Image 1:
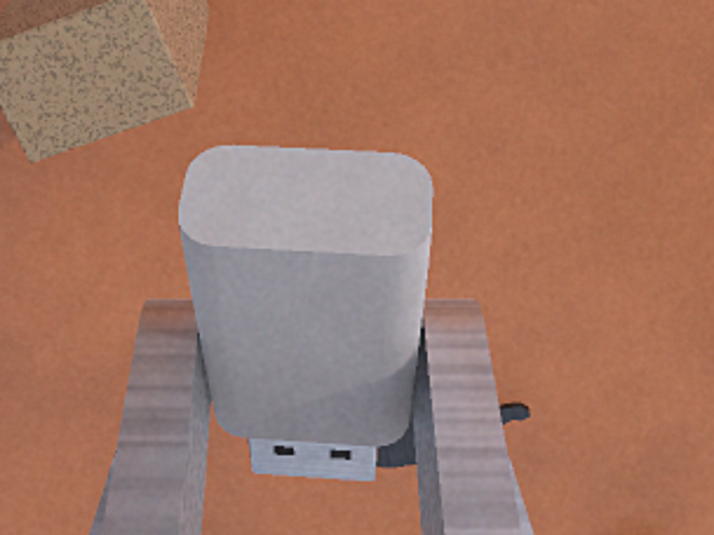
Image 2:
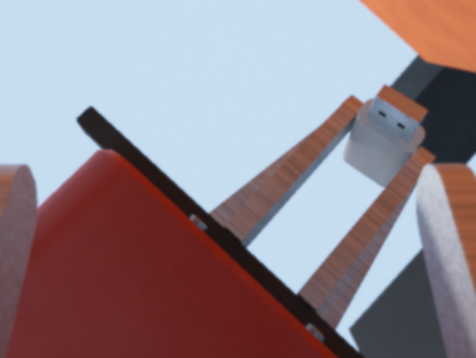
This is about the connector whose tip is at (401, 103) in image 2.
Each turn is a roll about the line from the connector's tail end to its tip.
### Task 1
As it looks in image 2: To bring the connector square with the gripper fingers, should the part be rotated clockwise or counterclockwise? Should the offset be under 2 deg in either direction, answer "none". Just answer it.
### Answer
clockwise
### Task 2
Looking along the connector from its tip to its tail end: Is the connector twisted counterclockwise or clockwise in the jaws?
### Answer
counterclockwise
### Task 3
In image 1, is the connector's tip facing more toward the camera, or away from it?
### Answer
away
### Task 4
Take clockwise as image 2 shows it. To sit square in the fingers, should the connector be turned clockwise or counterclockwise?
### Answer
clockwise
